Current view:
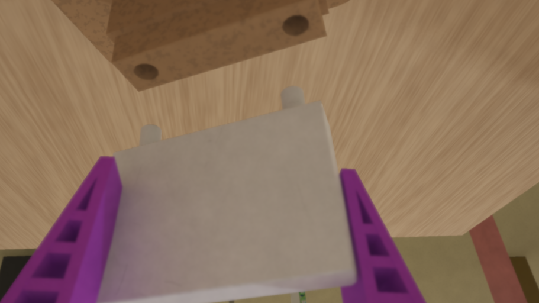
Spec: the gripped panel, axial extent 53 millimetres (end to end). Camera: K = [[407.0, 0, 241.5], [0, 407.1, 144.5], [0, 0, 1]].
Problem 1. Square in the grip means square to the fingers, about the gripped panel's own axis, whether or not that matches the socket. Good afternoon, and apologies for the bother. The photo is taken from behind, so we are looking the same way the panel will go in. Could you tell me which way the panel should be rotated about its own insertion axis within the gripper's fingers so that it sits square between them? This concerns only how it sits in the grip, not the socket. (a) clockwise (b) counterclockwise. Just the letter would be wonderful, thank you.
a

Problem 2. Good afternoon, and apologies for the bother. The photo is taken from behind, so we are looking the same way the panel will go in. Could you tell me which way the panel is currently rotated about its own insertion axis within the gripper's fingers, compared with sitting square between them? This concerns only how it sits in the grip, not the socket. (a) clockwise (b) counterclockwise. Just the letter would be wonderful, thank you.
b

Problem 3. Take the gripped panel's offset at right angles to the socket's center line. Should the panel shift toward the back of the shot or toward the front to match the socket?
Toward the front

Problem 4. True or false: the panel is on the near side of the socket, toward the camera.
False
